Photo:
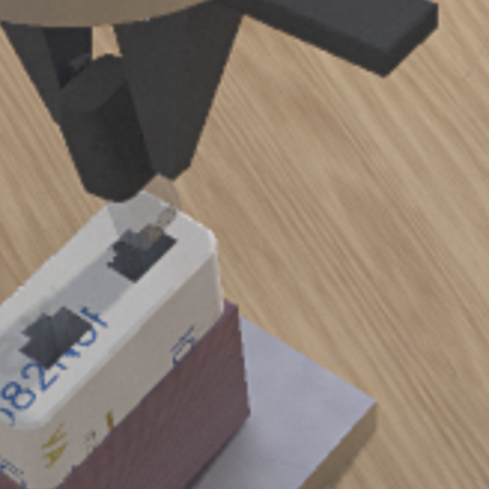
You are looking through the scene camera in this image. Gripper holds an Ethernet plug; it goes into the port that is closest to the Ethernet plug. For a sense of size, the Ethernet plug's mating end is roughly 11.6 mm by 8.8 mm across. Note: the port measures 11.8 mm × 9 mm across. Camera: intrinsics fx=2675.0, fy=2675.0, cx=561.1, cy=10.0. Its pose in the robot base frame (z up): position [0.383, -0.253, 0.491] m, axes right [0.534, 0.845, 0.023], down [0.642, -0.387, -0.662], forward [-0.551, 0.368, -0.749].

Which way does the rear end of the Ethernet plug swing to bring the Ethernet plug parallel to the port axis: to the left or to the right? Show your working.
Leading end at (152, 226)
30 mm back along its center line: (108, 111)
If it were straight, that would be at (137, 127)
The difference has a component of 26.1 px to the left
At about 5.52 px/mm, that's 26.1 / 5.52 = 4.7 mm
Its rear end leans asin(4.7 / 30) = 9° that way, so its leading end points to the right
Final answer: Right
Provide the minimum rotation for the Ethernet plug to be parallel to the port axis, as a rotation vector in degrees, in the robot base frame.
[-5, 14, 0]
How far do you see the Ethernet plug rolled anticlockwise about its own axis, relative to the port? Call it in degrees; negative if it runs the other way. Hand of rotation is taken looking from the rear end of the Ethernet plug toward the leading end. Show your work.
Across its leading end, its midline runs from (133, 246) to (171, 206)
Matched to the port, that would run from (132, 246) to (172, 207)
So it's rolled about 2° anticlockwise
Final answer: +2
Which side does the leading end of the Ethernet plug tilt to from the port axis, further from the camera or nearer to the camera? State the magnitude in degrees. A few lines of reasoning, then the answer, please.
If it were straight, the Ethernet plug would be seen about 37° from end-on
It's seen about 49° from end-on
Its rear end leans 49 - 37 = 12° further from the camera, so its leading end points nearer to the camera
Final answer: 12° nearer
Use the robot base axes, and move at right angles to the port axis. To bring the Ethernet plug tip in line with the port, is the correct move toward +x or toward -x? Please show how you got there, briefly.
Move to the right ≈ -2.7 mm, along [0.33, 0.94, 0.00]
Move further from the camera ≈ -2.9 mm, along [-0.94, 0.33, 0.00]
x: -2.7 × 0.33 + -2.9 × -0.94 = 1.8 mm
Final answer: +x
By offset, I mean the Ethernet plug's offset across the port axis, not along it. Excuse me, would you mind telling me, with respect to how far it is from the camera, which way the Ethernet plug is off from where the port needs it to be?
Too far from the camera
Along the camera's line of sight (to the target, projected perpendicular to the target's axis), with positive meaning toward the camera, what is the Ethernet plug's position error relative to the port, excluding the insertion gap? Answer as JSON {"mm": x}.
{"mm": -2.9}
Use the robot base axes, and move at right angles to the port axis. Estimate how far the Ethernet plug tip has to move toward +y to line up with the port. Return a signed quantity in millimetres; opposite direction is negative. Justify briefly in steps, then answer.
Move to the right ≈ -2.7 mm, along [0.33, 0.94, 0.00]
Move further from the camera ≈ -2.9 mm, along [-0.94, 0.33, 0.00]
y: -2.7 × 0.94 + -2.9 × 0.33 = -3.5 mm
Final answer: -3.5
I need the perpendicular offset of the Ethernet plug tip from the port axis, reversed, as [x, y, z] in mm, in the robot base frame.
[1.9, -3.5, 0.0]
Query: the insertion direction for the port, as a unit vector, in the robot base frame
[0.00, 0.00, -1.00]
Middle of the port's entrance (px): (141, 252)
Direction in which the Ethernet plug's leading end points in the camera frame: [0.17, 0.76, 0.63]
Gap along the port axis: 3.9 mm
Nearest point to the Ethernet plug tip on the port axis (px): (139, 240)
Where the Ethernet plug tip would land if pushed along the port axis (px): (154, 238)
